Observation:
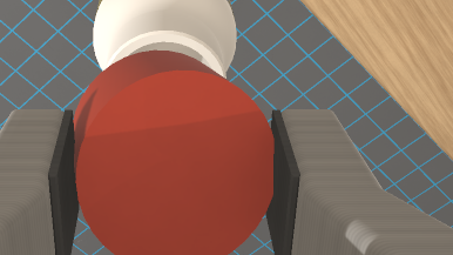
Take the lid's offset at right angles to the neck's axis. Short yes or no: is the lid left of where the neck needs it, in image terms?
Yes
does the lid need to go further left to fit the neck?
no
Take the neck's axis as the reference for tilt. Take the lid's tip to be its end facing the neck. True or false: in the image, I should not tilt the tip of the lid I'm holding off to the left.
True
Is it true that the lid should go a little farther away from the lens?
Yes
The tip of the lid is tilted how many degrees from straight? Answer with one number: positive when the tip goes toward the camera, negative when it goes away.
-19°
